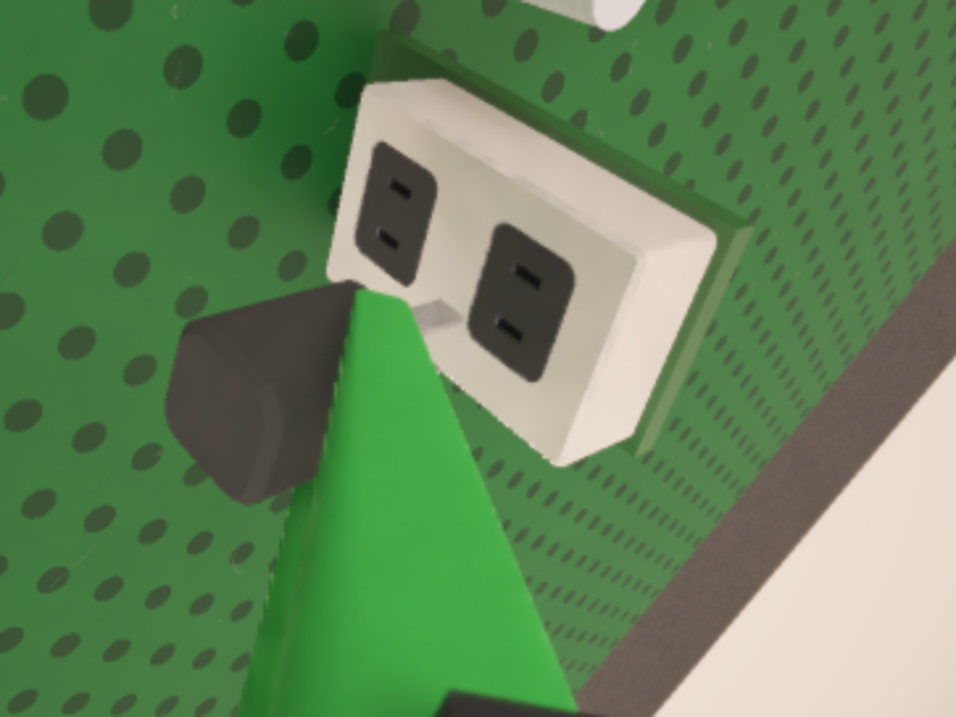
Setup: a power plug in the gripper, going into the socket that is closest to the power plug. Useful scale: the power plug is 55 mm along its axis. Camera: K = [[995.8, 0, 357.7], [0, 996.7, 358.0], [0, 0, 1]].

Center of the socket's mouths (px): (517, 303)
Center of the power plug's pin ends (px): (440, 336)
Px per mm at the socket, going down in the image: 5.0
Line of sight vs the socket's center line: 43 deg
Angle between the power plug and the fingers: 47 deg
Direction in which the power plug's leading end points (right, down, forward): [0.70, -0.24, 0.67]
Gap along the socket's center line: 19 mm
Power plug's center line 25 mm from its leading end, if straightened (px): (339, 366)
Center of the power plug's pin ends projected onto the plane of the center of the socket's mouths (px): (507, 317)

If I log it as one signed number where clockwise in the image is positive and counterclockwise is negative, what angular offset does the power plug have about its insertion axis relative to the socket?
6°

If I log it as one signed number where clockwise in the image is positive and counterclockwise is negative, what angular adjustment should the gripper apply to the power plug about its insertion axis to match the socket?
-6°

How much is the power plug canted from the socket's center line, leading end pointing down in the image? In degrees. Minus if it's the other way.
-2

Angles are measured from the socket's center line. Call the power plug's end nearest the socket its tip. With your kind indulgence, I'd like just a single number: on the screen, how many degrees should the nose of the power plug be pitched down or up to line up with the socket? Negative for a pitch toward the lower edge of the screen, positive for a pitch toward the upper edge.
-2°

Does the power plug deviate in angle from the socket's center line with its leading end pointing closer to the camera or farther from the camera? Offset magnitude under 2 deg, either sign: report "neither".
Farther

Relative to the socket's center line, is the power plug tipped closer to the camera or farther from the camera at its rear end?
Closer

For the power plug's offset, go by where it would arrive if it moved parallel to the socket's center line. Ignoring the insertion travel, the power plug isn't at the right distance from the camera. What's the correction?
Bring it closer to the camera.

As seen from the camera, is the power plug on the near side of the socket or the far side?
far
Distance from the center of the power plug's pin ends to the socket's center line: 4 mm
